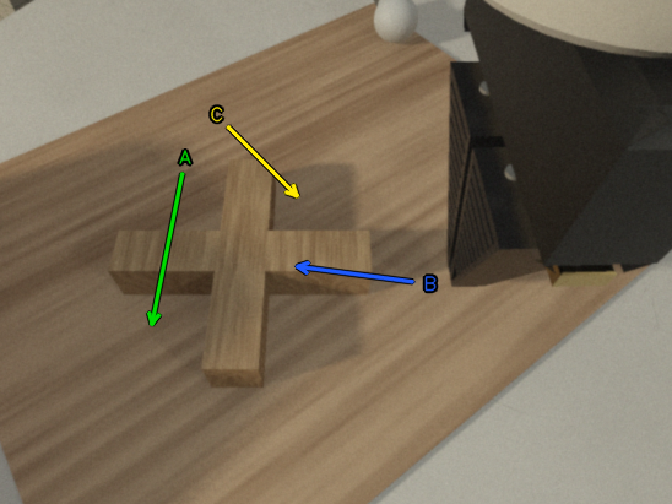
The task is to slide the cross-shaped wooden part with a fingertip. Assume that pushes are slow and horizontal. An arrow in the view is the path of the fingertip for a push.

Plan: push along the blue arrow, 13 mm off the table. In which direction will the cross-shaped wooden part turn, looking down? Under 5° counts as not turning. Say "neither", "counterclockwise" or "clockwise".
neither
